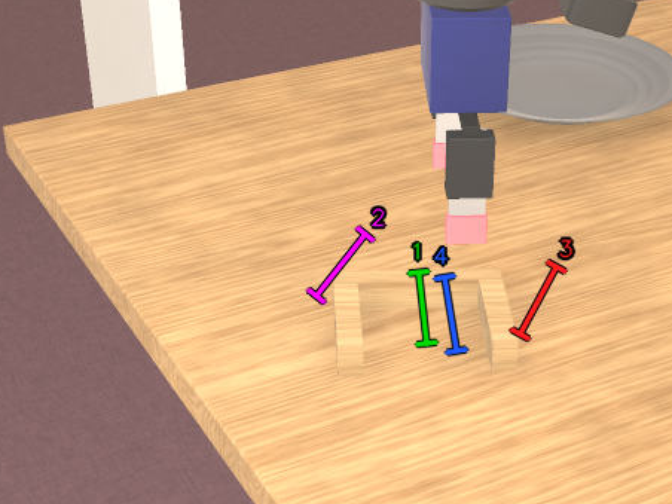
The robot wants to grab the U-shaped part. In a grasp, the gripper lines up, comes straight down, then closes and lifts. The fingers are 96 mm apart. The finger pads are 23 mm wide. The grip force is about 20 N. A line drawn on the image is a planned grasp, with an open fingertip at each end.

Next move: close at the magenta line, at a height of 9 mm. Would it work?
No
